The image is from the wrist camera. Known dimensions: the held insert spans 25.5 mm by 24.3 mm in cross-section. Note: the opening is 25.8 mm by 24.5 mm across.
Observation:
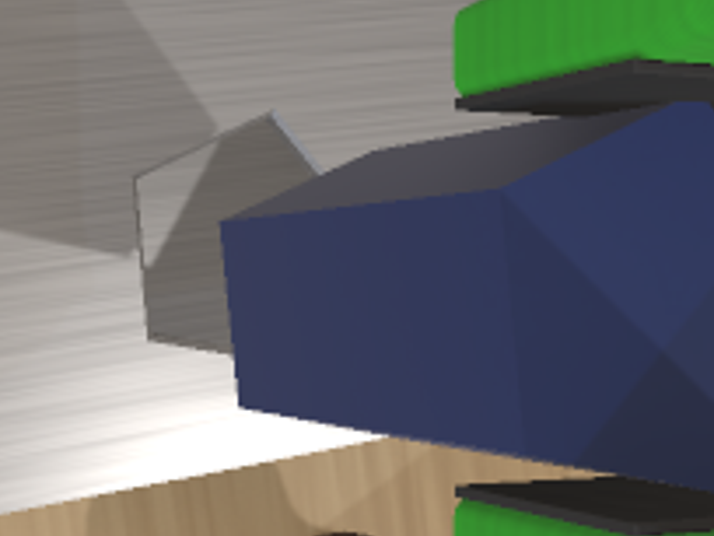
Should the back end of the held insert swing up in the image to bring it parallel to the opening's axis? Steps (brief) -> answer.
Tip at (345, 300)
30 mm back along its center line: (524, 301)
If it were straight, that would be at (529, 355)
The difference has a component of 50.7 px up in the image
At about 14.16 px/mm, that's 50.7 / 14.16 = 3.6 mm
Its back end leans asin(3.6 / 30) = 7° that way, so its tip points down in the image
Final answer: No
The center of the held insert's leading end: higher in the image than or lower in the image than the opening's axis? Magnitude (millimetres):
2.6 mm lower
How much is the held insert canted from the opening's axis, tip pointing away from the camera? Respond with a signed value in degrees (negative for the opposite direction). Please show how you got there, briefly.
Tip at (345, 300)
30 mm back along its center line: (524, 301)
If it were straight, that would be at (529, 355)
The difference has a component of 17.6 px toward the camera
At about 11.9 px/mm, that's 17.6 / 11.9 = 1.5 mm
Its back end leans asin(1.5 / 30) = 3° that way, so its tip points away from the camera
Final answer: 3
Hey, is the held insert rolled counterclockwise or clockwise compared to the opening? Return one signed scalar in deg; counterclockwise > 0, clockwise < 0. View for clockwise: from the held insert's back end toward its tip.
-2
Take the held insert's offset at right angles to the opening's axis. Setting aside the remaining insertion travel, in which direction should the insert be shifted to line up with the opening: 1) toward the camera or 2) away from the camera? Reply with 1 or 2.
2
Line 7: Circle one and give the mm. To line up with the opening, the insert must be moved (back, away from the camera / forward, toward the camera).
Back, away from the camera, 2.4 mm
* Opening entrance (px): (246, 244)
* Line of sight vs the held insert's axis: 25°
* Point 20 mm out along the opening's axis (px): (328, 265)
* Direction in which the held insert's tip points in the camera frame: [-0.43, 0.00, 0.90]
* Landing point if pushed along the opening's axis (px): (218, 263)
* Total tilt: 7°
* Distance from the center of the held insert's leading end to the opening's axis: 3.5 mm
